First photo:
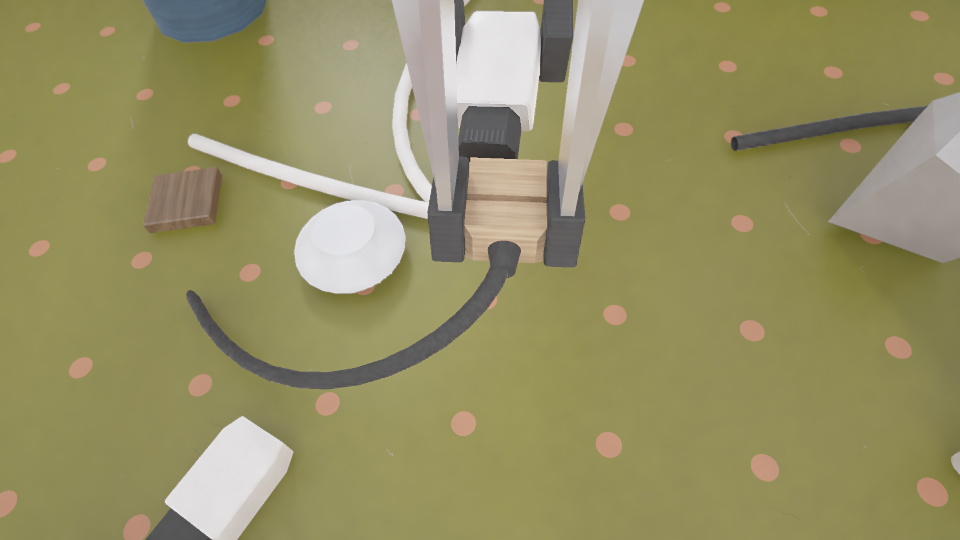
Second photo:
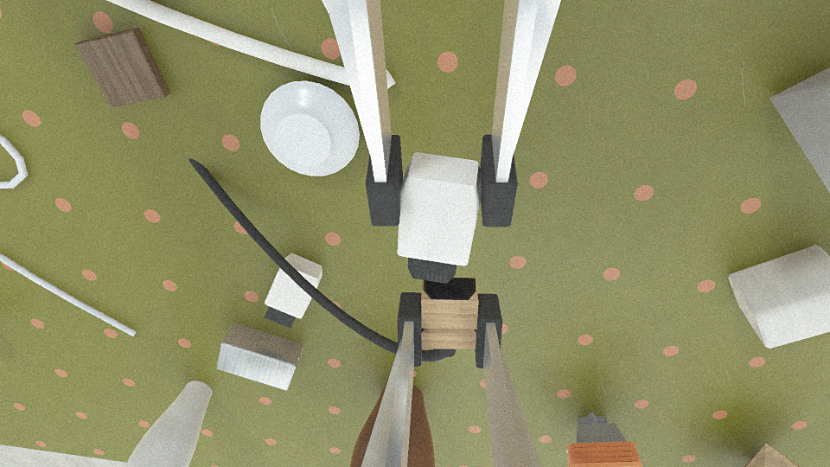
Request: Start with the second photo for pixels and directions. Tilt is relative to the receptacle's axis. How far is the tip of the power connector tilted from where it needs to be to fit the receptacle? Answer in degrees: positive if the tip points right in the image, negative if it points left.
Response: -5°

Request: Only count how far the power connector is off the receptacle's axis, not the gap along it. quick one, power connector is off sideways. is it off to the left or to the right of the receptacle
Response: to the left

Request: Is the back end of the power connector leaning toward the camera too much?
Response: Yes

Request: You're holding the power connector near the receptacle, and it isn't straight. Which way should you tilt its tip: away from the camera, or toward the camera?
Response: toward

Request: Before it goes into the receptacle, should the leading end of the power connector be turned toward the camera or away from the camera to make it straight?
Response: toward

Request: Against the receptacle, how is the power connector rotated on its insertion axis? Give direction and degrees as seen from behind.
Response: Clockwise 6°
